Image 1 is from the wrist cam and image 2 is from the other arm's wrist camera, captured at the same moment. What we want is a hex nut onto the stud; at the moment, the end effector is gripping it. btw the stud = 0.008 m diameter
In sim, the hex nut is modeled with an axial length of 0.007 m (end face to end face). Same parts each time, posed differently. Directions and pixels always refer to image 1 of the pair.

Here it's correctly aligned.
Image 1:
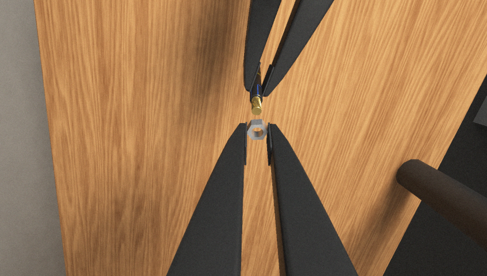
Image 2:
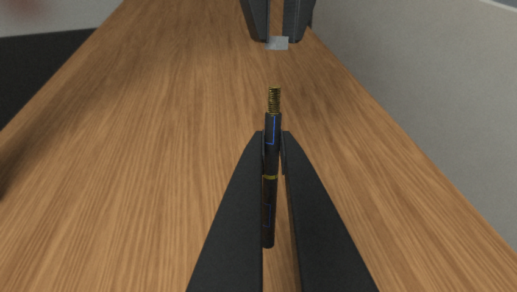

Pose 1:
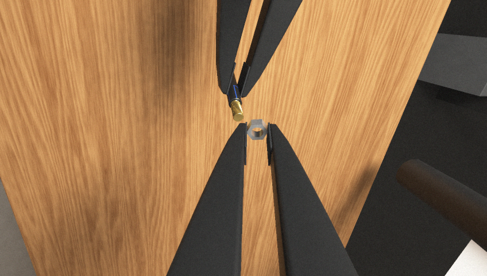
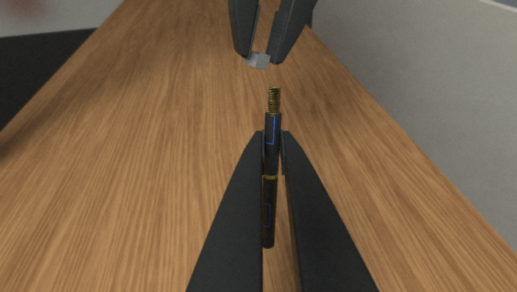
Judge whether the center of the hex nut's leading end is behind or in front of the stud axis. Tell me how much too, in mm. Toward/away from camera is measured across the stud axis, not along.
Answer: 2.6 mm behind

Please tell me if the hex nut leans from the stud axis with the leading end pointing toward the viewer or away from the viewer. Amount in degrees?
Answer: 8 degrees away
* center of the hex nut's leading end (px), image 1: x=257, y=126
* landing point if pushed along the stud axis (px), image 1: x=253, y=116

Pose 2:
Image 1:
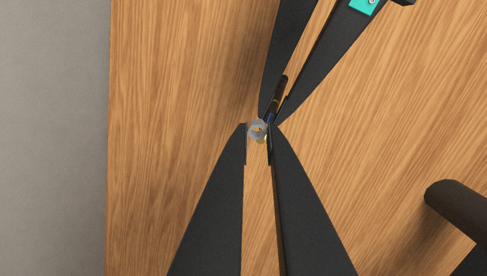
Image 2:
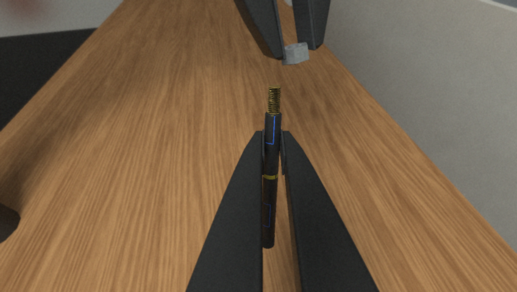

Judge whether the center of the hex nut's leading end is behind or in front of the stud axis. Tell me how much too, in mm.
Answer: 24.6 mm in front
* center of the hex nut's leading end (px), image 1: x=257, y=126
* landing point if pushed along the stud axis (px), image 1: x=262, y=114

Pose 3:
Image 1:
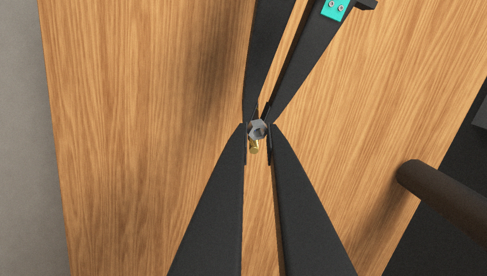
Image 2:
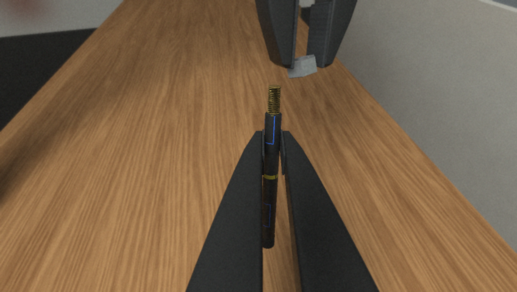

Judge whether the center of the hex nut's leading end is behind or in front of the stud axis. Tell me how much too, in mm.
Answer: 33.4 mm in front

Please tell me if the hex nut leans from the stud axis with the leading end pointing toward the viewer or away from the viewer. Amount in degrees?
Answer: 5 degrees toward
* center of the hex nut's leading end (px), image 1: x=256, y=126
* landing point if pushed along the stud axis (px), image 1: x=255, y=117
